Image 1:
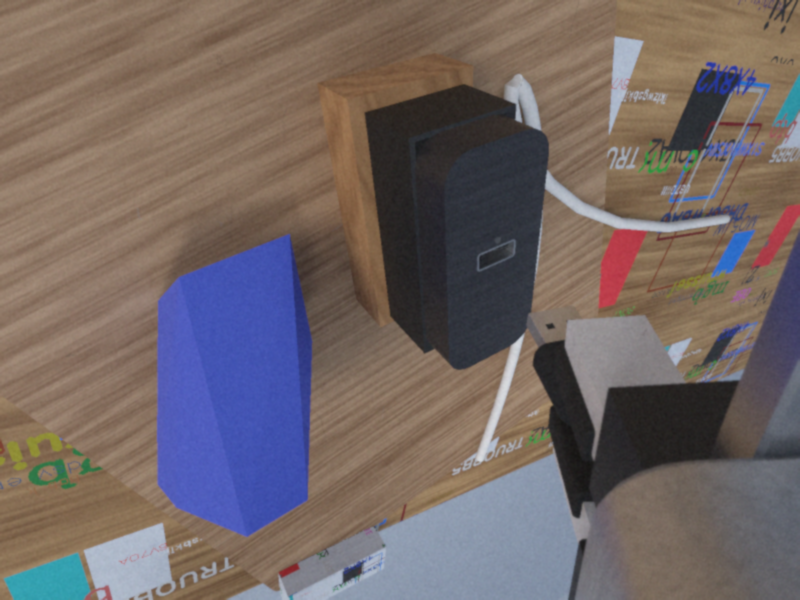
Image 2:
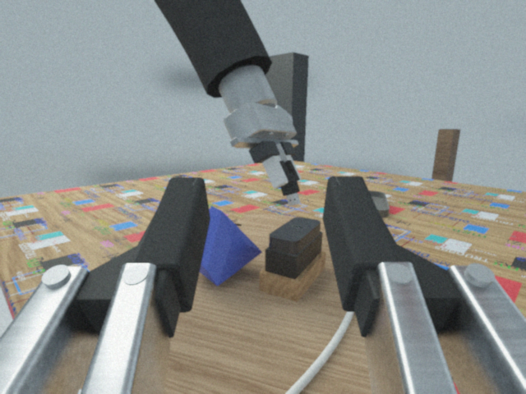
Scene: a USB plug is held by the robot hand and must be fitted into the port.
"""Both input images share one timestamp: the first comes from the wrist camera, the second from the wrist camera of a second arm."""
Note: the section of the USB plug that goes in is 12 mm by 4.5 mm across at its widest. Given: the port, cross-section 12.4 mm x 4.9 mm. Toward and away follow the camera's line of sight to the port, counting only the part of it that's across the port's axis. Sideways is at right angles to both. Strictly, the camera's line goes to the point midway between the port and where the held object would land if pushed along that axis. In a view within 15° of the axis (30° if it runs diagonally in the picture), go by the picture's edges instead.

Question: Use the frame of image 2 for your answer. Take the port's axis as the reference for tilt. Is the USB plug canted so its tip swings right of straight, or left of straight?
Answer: Right
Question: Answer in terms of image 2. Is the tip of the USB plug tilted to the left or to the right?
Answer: The tip is tilted to the right.
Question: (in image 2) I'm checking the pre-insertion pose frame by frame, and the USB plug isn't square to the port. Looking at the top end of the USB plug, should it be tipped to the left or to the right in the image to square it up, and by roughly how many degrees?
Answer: To the right, about 19.0°
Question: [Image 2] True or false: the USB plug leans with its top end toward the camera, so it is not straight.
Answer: False
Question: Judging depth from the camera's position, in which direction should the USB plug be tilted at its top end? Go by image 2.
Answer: Toward the camera's position
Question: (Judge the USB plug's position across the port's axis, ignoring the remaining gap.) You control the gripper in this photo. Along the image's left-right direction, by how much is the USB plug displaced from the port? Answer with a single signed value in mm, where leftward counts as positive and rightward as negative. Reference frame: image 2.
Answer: +4 mm
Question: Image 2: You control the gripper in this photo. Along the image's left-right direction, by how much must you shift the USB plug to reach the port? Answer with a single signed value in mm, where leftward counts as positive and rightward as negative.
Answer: -4 mm
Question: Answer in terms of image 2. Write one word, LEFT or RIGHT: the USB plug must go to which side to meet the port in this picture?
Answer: RIGHT
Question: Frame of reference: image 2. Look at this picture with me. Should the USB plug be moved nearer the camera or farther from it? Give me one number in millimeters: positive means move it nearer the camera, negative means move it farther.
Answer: -1 mm
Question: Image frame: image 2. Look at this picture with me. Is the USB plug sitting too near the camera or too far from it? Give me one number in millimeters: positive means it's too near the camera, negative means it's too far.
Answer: +1 mm
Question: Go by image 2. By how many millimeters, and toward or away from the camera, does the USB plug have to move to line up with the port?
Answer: 1 mm away from the camera.
